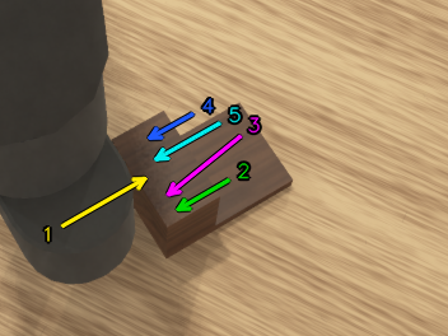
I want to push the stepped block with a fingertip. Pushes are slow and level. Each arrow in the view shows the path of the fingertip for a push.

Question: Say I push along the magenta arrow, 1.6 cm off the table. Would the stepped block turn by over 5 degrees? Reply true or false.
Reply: false
